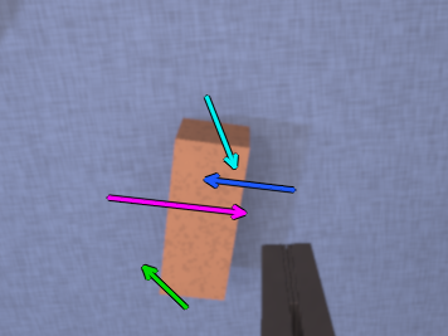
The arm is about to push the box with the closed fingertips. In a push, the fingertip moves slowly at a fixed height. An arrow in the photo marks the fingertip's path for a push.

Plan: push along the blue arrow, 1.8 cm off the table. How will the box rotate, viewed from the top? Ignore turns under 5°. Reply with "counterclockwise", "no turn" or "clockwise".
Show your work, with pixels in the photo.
The push goes from (293, 189) to (206, 179).
In the photo, it goes mostly left.
The center of mass is at (204, 210).
The push's line passes above the center of mass.
Pushing left, above the center of mass, turns it counterclockwise.
Answer: counterclockwise
